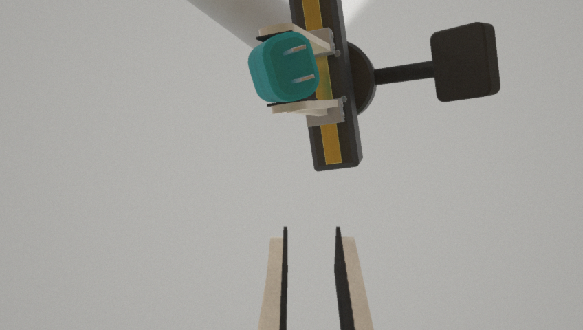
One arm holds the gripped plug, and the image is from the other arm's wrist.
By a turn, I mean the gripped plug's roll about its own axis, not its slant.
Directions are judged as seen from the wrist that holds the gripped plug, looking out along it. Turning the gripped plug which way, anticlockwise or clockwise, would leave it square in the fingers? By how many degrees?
9° anticlockwise

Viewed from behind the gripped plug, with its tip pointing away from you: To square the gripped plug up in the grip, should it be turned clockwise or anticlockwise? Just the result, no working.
anticlockwise

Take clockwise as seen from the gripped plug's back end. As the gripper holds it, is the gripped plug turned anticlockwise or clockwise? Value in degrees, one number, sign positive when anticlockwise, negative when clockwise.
-9
